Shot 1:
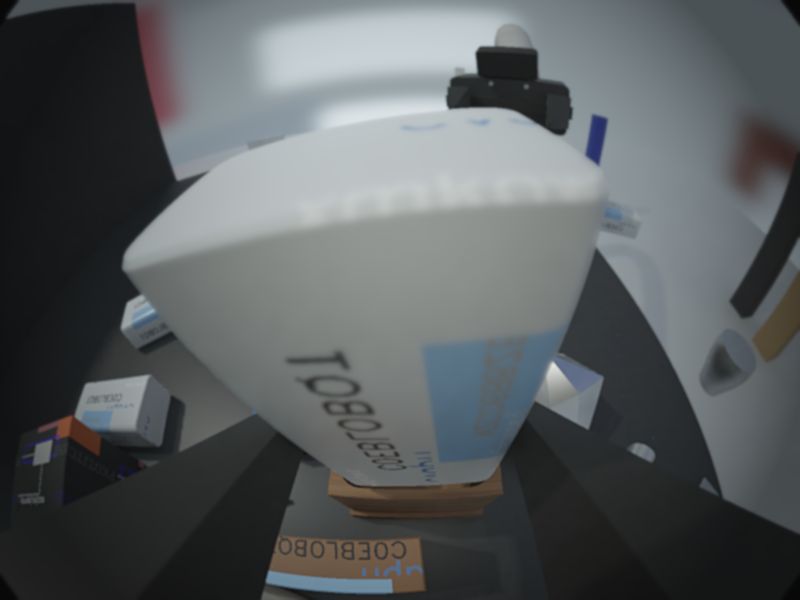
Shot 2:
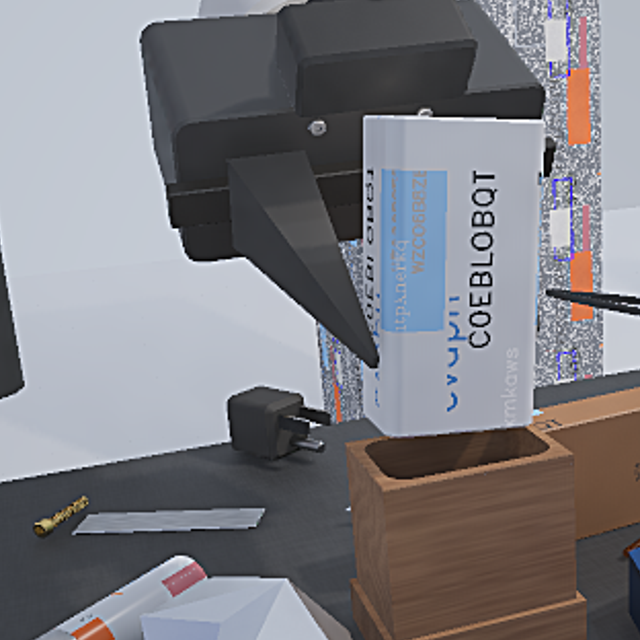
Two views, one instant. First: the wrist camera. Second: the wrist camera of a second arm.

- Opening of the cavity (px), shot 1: [415, 442]
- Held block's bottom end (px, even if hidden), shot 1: [419, 442]
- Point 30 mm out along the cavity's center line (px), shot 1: [413, 402]
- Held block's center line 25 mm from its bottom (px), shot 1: [408, 409]
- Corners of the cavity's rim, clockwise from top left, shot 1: [348, 399], [482, 397], [492, 485], [338, 486]
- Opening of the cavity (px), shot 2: [456, 447]
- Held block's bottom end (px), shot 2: [447, 419]
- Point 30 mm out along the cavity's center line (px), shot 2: [450, 343]
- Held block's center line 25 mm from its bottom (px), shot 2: [449, 331]
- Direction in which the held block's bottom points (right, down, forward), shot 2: [-0.03, 0.97, 0.24]
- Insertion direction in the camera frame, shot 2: [0.05, 0.95, 0.30]
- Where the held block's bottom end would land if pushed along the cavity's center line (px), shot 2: [448, 445]
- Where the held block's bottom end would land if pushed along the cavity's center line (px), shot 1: [419, 449]
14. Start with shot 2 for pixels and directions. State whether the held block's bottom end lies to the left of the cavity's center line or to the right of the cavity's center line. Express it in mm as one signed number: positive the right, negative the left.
-2
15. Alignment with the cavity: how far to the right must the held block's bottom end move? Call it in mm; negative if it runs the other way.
+2
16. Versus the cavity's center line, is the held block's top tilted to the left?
No
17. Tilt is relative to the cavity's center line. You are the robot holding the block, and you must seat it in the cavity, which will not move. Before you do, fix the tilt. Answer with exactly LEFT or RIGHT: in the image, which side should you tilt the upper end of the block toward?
LEFT
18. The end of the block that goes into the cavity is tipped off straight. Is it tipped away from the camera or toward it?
toward
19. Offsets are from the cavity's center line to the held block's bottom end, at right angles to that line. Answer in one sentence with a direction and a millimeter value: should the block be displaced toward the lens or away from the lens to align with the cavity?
It should be displaced 2 mm toward the lens.
